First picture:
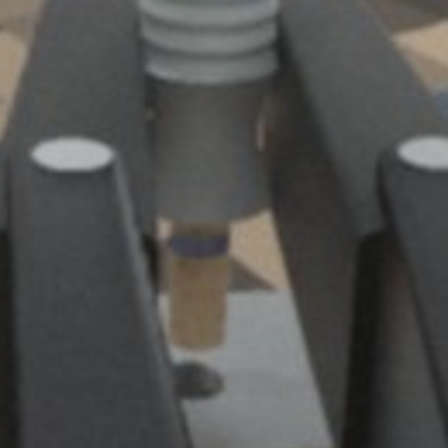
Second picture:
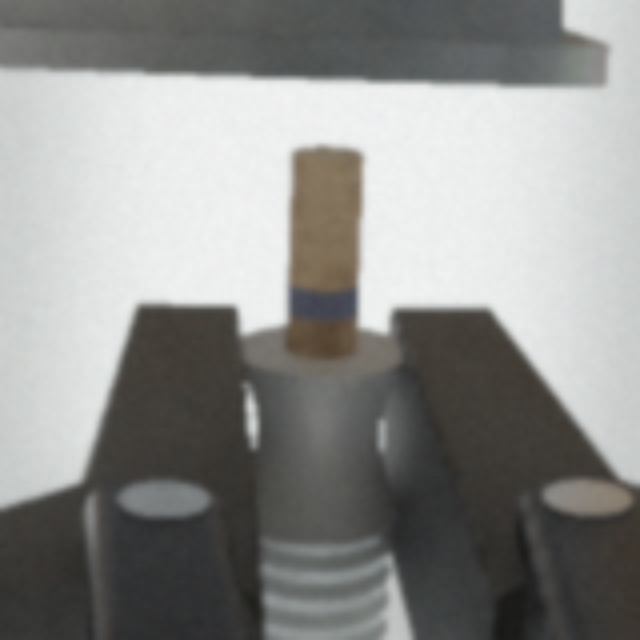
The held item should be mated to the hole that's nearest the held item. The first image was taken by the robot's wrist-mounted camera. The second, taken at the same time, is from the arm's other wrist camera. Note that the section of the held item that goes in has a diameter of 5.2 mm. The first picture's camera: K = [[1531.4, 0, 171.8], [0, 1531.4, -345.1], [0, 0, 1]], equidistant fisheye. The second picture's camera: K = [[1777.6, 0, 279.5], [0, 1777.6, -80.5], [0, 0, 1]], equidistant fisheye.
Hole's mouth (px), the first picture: (191, 380)
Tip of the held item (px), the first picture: (196, 338)
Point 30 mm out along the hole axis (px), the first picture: (208, 89)
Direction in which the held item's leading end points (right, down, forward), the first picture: [-0.03, 1.00, 0.07]
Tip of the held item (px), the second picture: (327, 151)
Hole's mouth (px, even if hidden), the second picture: (330, 68)
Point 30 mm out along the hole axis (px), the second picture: (314, 478)
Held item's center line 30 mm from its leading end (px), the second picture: (314, 547)
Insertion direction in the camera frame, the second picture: [0.03, -1.00, 0.01]
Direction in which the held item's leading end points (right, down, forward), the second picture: [0.03, -1.00, -0.07]
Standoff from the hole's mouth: 6 mm
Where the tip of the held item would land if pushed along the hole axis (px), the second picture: (330, 69)
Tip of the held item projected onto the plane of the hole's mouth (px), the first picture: (193, 389)
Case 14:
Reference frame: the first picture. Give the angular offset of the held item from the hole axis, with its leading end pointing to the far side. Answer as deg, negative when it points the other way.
-4
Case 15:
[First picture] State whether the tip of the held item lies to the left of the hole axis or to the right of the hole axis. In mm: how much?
0 mm
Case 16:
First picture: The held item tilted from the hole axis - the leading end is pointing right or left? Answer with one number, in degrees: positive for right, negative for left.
1
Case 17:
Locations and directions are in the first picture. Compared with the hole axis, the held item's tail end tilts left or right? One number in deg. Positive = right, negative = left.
-1
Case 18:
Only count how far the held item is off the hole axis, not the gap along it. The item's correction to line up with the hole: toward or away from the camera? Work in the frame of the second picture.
Away
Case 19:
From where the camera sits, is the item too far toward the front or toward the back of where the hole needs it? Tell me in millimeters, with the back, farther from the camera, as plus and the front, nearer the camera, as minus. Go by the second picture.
-1 mm
